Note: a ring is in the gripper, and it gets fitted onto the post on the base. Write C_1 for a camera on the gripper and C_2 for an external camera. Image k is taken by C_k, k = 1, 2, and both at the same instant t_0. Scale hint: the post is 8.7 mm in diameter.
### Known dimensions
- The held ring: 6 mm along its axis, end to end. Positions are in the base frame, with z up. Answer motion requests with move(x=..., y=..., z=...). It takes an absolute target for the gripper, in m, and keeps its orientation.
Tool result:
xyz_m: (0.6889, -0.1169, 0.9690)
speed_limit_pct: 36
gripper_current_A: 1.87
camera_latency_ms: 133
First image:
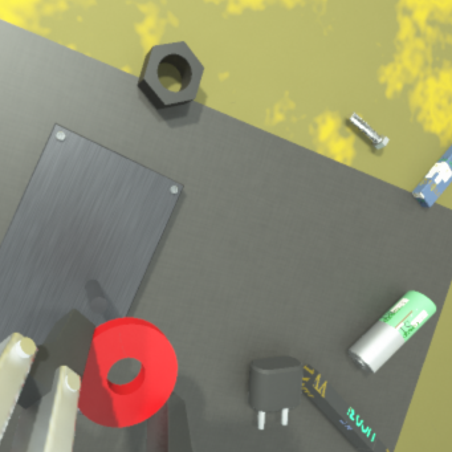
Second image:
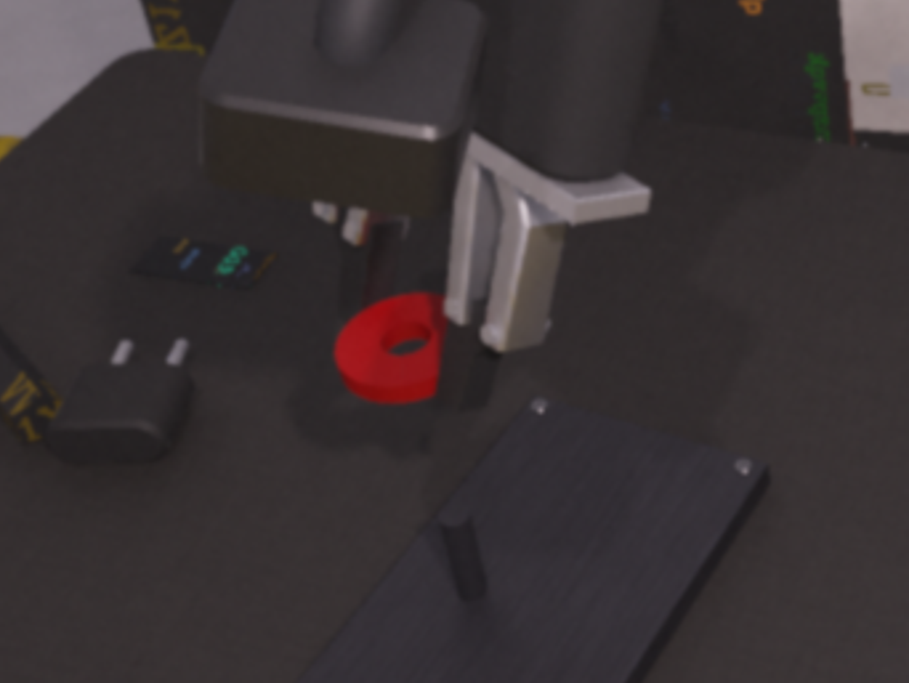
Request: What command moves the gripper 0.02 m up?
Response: move(x=0.6889, y=-0.1169, z=0.9890)
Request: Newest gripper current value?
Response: 1.87 A
